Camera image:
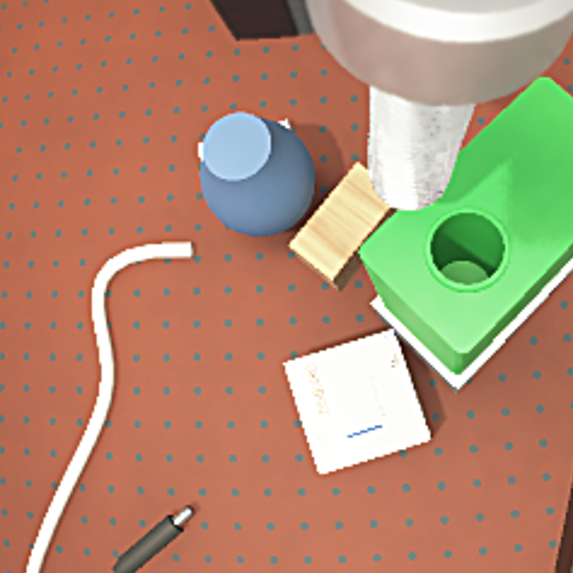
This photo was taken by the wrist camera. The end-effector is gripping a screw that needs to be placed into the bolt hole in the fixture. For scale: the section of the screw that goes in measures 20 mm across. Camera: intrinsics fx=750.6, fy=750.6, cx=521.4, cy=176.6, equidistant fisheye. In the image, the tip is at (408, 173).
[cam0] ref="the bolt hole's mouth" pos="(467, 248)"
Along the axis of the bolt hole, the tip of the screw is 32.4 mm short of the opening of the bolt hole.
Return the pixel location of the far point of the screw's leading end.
(409, 139)
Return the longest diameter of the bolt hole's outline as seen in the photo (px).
75
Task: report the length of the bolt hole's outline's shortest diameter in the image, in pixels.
72
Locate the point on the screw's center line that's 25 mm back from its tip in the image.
(414, 139)
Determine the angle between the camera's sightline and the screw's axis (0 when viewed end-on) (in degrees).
17
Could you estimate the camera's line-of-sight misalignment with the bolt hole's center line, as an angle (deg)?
14
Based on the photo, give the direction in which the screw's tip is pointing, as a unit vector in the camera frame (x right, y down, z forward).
[-0.19, 0.29, 0.94]
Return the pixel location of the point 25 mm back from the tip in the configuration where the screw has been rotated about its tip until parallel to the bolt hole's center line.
(404, 135)
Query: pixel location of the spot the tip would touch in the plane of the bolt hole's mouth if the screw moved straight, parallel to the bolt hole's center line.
(413, 211)
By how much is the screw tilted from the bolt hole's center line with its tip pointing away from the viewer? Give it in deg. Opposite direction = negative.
+2
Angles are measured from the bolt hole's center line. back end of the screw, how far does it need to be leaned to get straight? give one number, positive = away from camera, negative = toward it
+2°
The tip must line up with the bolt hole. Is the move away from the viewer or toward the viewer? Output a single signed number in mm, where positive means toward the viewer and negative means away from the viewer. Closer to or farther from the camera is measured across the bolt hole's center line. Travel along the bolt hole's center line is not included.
+11.1
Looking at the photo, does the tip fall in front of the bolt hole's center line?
no
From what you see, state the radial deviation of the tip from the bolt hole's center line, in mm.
19.0
